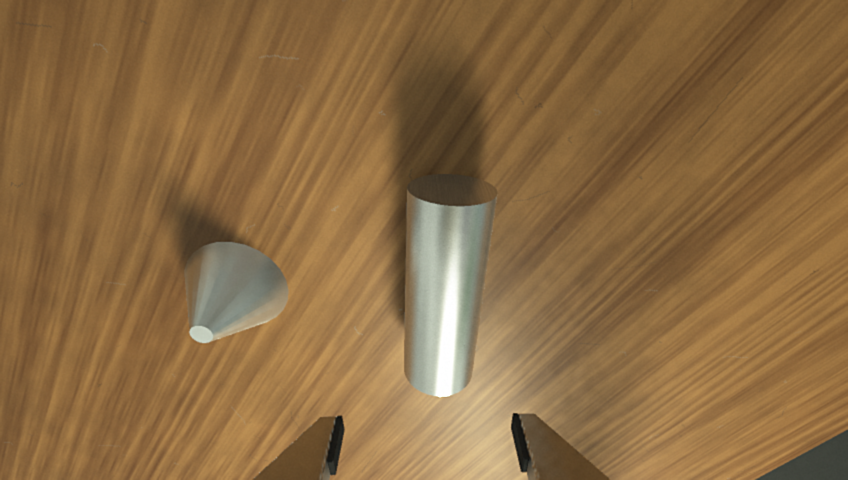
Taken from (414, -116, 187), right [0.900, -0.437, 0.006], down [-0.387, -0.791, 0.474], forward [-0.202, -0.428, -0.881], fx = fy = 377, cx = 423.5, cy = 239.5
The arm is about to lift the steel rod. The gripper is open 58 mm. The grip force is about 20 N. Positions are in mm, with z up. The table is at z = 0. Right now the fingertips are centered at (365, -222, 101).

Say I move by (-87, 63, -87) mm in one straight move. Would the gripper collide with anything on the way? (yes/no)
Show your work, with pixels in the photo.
Path of the gripper's tip: (427, 420) to (224, 249)
Height above the table: 101 mm to 14 mm
Nothing is in the way.
Answer: no

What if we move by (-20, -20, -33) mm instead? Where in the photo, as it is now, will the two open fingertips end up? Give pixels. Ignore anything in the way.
(341, 394) and (468, 393)

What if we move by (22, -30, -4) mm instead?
(437, 441) and (590, 438)
